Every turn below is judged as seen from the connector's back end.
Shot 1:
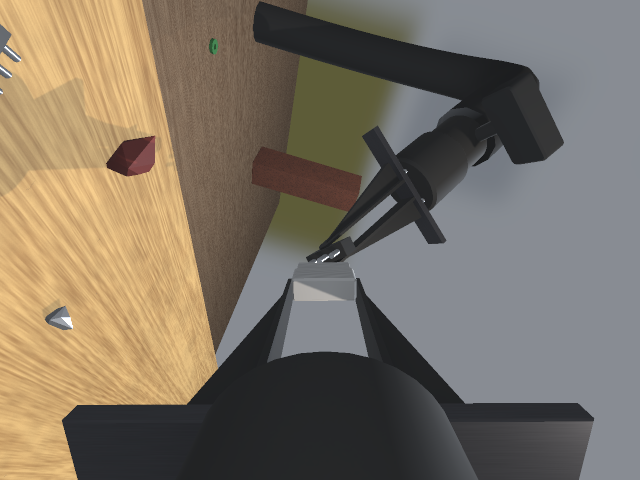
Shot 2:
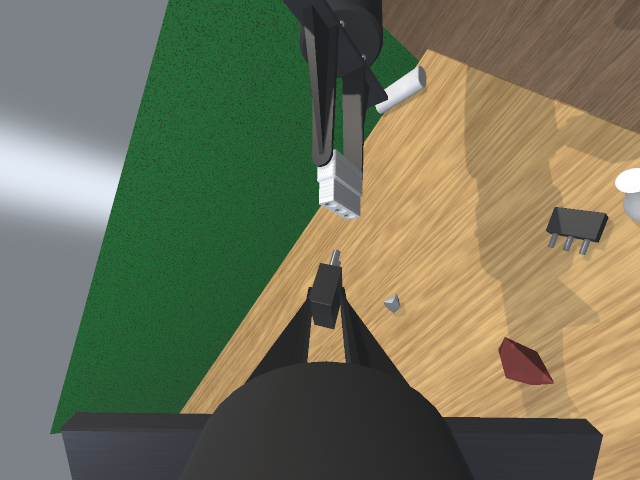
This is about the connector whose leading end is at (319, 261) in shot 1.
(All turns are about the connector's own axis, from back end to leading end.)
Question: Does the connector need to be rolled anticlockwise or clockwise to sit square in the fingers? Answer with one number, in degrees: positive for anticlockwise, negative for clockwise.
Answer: -4
